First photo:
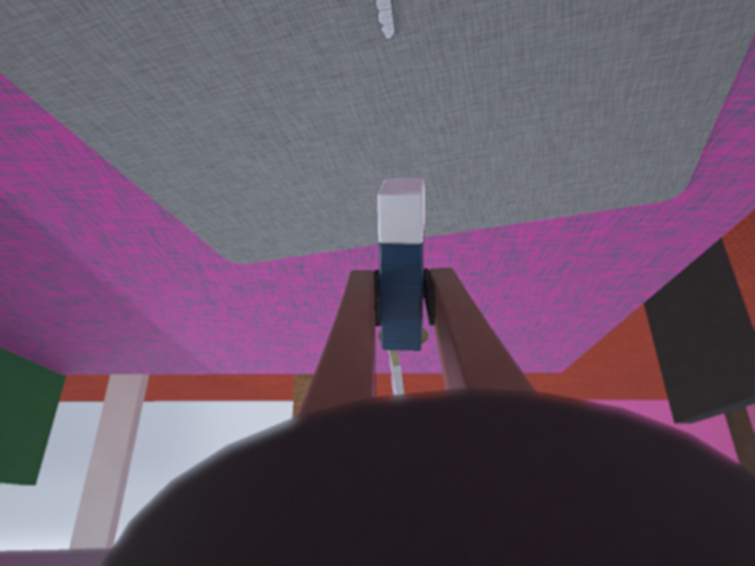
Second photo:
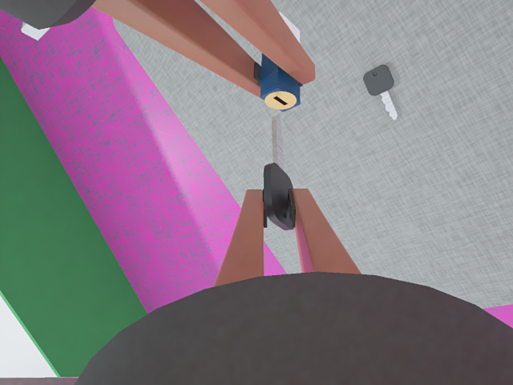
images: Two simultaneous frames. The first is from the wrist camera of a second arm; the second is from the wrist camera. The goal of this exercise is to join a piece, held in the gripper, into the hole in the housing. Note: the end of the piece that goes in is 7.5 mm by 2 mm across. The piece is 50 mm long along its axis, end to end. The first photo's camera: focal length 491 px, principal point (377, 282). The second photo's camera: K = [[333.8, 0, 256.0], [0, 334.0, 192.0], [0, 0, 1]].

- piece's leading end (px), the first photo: (392, 349)
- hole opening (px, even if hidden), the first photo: (403, 335)
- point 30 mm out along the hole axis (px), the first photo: (403, 426)
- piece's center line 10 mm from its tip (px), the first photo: (396, 381)
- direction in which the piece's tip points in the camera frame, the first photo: [-0.12, -0.93, -0.34]
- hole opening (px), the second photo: (280, 100)
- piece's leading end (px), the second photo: (277, 115)
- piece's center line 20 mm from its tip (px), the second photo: (278, 155)
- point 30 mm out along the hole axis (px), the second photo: (279, 165)
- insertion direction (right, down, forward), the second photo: [0.03, -0.95, 0.31]
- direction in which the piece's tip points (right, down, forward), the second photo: [-0.01, -0.91, 0.41]
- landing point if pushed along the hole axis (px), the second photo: (277, 104)
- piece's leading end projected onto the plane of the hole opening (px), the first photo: (392, 332)
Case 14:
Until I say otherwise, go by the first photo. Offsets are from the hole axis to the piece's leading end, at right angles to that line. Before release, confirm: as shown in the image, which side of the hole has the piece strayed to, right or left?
Left
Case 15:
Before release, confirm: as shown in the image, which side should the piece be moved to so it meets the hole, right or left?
Right
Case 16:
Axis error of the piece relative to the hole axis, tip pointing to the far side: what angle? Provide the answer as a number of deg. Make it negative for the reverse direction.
3.4
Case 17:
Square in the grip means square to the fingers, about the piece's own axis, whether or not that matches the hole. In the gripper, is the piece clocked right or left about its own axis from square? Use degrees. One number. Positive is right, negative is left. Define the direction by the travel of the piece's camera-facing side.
-25.8
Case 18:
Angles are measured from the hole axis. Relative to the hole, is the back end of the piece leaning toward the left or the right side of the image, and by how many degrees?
Toward the right side, 5.8 degrees
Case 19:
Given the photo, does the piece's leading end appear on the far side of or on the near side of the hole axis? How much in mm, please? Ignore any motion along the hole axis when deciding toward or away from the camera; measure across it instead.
far side, 1.5 mm
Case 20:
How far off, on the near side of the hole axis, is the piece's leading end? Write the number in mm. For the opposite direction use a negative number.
-1.5
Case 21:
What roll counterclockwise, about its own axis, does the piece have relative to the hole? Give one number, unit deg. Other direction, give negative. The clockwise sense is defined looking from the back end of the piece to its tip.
-16.6
